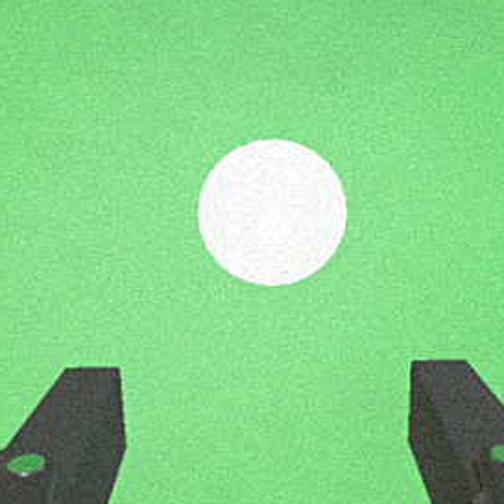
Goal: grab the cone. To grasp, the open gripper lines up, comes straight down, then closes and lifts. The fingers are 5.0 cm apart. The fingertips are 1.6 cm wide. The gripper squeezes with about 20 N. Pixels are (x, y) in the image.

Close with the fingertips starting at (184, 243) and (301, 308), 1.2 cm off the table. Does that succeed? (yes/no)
no
